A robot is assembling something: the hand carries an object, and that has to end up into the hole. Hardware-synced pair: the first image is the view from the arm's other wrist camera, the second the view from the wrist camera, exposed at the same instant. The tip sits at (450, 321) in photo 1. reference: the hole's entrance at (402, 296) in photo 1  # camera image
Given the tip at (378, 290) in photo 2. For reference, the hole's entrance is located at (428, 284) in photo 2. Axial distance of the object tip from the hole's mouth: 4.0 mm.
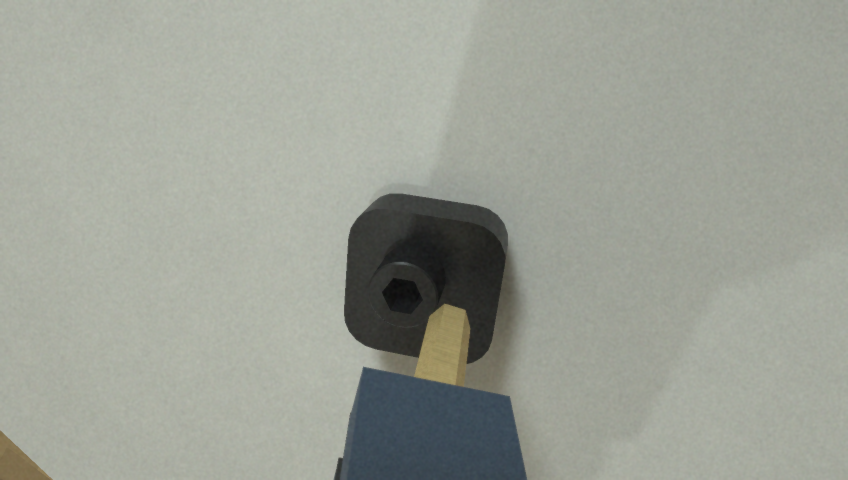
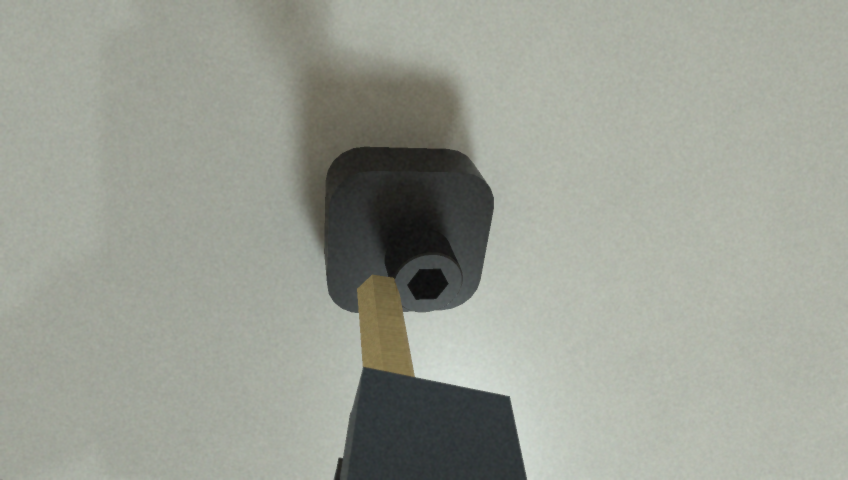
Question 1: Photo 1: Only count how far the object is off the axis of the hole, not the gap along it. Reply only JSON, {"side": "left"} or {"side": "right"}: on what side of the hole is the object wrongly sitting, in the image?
{"side": "right"}
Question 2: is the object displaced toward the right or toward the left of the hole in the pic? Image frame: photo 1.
toward the right
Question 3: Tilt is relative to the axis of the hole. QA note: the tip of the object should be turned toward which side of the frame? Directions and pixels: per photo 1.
Right
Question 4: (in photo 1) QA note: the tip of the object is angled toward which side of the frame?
Left
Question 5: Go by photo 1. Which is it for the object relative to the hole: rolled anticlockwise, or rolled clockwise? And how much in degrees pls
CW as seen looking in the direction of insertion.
10° clockwise
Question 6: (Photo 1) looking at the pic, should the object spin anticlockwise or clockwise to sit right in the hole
anticlockwise
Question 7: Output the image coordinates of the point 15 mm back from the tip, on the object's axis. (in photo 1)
(442, 361)
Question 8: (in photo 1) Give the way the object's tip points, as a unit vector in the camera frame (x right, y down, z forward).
[0.13, -0.36, 0.92]
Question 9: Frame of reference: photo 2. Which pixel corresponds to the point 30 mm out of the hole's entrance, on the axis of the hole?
(463, 384)
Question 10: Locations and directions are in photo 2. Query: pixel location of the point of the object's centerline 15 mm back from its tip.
(384, 337)
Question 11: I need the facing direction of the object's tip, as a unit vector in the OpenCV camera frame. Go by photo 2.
[-0.14, -0.49, 0.86]
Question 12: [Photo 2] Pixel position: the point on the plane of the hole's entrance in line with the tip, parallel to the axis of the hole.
(376, 279)
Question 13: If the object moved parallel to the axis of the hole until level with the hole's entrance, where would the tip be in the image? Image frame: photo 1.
(452, 312)
